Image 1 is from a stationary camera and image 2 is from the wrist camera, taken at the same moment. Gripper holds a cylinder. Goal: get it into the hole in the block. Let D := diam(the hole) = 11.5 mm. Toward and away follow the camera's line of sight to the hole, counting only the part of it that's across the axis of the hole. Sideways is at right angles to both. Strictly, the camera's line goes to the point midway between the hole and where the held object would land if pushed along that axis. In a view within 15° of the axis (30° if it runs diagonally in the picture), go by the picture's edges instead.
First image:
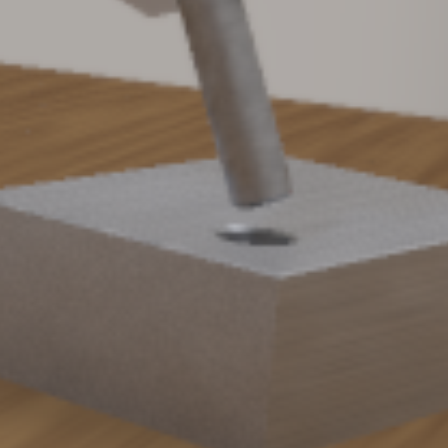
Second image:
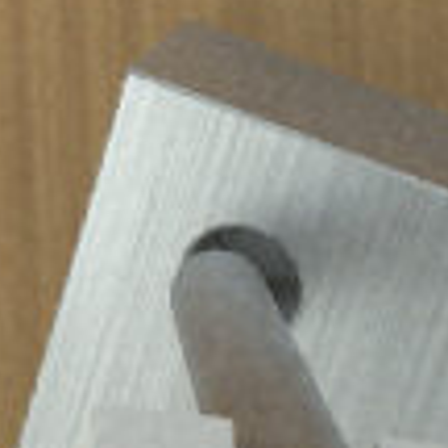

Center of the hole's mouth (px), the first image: [255, 235]
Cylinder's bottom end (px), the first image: [264, 202]
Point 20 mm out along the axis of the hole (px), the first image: [267, 100]
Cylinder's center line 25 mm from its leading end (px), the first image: [219, 35]
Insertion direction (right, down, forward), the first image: [-0.06, 0.98, 0.19]
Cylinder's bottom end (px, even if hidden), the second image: [217, 295]
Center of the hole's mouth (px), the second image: [240, 286]
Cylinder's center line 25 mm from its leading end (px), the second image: [266, 422]
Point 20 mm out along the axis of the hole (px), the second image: [195, 380]
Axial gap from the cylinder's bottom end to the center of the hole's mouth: 5.3 mm
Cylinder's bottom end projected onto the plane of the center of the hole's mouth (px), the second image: [228, 274]
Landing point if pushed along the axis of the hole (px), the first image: [261, 238]
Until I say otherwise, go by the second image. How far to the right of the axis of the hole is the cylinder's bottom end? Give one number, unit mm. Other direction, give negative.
-1.5
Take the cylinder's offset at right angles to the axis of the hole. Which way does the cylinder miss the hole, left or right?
left
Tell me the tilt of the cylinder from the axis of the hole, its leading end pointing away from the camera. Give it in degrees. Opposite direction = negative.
11
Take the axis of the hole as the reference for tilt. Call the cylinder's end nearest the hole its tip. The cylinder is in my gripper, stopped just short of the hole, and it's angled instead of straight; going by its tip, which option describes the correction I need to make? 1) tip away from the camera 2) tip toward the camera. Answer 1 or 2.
2
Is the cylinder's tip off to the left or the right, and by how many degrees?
The left, 17°
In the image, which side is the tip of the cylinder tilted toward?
Left
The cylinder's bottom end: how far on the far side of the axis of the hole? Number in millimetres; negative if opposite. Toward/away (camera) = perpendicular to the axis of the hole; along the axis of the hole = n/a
-0.4
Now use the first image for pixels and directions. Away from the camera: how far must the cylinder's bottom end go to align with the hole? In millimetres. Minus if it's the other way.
1.4
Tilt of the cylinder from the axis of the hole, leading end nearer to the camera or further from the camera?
Nearer
